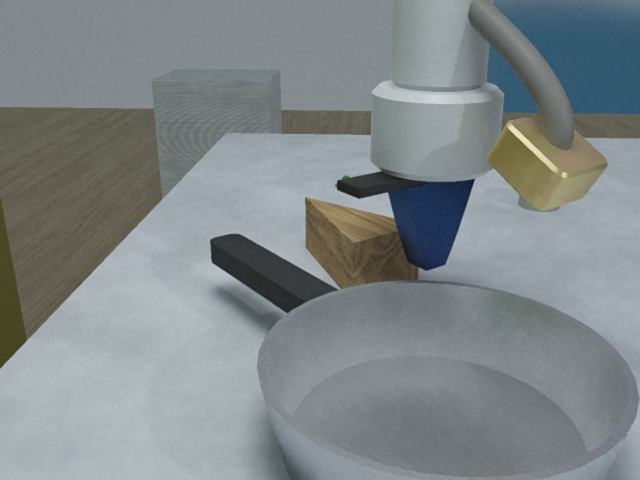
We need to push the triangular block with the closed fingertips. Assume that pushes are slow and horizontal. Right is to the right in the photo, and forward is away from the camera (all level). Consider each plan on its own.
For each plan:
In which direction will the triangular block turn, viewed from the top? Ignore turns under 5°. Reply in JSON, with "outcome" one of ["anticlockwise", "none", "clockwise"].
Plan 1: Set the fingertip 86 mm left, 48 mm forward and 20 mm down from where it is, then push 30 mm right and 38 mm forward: {"outcome": "clockwise"}
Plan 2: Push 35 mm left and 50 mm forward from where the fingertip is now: {"outcome": "none"}
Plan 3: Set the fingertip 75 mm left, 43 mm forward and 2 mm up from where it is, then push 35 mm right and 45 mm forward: {"outcome": "clockwise"}
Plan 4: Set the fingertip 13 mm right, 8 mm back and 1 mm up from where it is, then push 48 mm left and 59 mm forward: {"outcome": "none"}
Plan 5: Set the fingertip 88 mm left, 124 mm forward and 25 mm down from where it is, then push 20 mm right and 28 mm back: {"outcome": "none"}
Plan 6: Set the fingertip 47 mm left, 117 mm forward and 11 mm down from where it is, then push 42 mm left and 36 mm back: {"outcome": "anticlockwise"}
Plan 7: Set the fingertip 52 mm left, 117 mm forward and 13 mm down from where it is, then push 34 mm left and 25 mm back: {"outcome": "anticlockwise"}
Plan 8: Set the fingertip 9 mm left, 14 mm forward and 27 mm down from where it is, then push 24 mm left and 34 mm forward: {"outcome": "none"}
